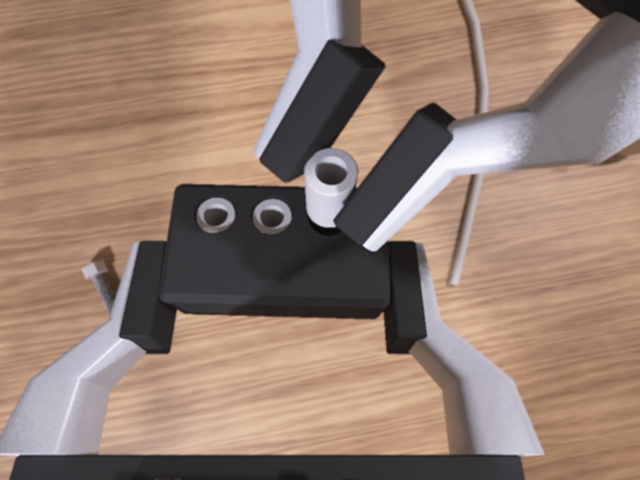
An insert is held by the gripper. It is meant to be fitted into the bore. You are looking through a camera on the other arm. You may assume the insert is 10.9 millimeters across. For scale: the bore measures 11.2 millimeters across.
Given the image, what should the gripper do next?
Move the insert 2.7 mm to the far side. Then guide it straight in.
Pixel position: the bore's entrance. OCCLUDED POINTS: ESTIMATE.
(328, 216)
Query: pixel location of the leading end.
(329, 205)
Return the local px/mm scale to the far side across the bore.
3.5
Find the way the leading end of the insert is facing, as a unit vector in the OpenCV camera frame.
[0.00, 0.34, 0.94]
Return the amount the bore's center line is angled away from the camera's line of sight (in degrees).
23°
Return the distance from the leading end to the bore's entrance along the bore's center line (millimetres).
12.5 mm
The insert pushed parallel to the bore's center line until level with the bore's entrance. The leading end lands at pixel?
(328, 225)
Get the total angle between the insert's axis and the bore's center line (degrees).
0°
